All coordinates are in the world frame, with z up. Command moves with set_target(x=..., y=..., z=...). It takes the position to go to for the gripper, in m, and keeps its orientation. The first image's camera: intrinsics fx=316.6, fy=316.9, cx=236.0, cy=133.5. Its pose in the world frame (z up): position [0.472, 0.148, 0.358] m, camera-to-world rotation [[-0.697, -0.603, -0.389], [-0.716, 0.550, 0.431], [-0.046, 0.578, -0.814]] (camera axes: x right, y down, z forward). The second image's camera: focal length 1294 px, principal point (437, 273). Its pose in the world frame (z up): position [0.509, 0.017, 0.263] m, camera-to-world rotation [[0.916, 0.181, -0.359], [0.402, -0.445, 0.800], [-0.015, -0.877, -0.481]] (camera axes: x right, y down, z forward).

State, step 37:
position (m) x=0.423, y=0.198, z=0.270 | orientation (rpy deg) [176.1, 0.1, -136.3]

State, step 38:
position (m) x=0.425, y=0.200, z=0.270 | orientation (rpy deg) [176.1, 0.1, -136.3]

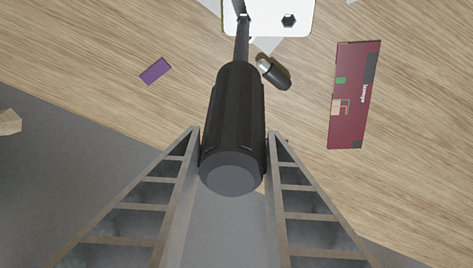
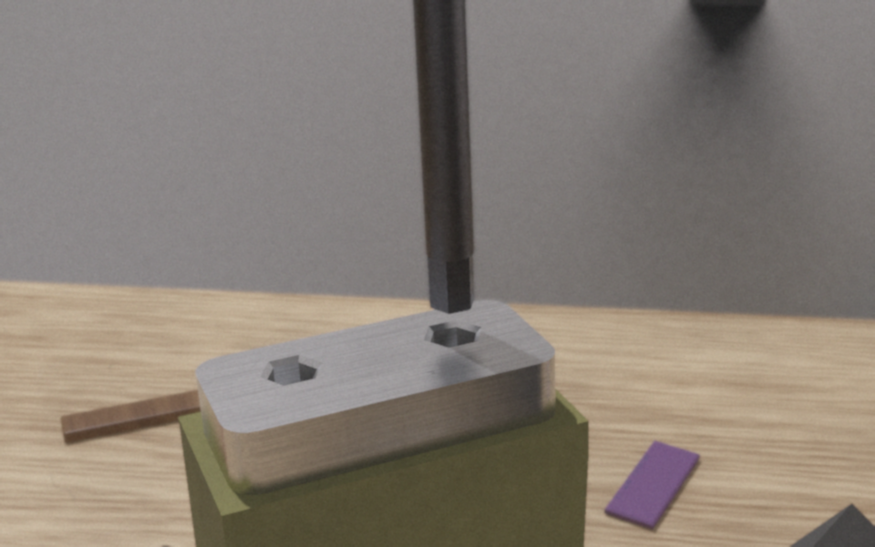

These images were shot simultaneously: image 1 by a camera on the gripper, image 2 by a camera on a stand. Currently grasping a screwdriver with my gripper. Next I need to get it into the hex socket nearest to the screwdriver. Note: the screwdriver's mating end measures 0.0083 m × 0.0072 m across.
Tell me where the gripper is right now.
x=0.425, y=0.200, z=0.270

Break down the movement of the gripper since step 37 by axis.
x=0.002, y=0.002, z=0.000

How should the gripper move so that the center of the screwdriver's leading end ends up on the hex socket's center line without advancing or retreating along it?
set_target(x=0.425, y=0.200, z=0.270)
